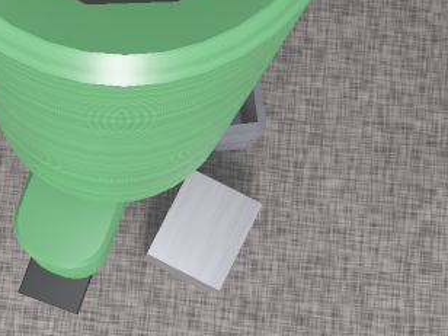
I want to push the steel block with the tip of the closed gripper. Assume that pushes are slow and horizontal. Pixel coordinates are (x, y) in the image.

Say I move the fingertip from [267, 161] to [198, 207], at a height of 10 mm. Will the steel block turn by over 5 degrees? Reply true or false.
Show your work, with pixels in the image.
In the image, it goes mostly left.
The center of mass is at [200, 233].
The push's line passes above the center of mass.
Pushing left, above the center of mass, turns it counterclockwise.
Answer: true
